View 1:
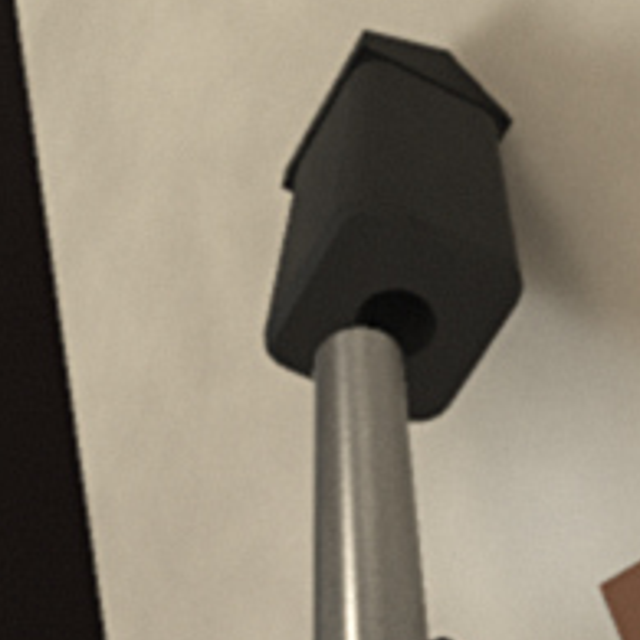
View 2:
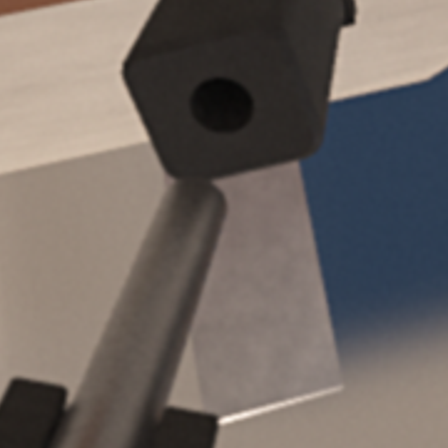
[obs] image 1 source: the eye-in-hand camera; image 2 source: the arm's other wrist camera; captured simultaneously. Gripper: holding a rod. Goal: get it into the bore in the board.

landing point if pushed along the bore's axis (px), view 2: (215,143)
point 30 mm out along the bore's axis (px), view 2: (183,216)
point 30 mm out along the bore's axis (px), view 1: (392,477)
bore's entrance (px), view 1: (395,324)
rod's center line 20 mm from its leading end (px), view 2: (167,277)
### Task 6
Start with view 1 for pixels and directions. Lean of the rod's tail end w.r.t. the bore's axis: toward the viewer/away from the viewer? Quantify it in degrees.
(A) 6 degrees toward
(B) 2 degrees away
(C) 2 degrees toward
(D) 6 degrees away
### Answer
D
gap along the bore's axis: 0.0168 m
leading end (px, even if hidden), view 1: (358,357)
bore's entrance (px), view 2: (221,105)
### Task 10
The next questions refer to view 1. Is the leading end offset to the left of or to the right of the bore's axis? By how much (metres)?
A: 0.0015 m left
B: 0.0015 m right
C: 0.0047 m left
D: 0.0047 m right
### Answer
C
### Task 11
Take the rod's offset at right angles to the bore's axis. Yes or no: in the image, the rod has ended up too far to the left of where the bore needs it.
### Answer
Yes
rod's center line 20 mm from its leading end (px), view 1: (363,486)
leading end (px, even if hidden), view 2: (195,203)
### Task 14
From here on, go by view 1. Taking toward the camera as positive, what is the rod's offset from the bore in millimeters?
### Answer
6.5 mm
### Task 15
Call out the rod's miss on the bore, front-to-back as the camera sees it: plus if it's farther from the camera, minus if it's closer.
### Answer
-6.5 mm
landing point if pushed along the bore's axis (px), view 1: (363,282)
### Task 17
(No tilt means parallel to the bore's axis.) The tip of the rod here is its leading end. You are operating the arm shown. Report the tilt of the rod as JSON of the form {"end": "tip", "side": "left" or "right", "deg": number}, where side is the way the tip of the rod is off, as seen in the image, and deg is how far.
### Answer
{"end": "tip", "side": "left", "deg": 4}
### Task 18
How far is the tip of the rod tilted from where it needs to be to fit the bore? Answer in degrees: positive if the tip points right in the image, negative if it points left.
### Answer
-4°
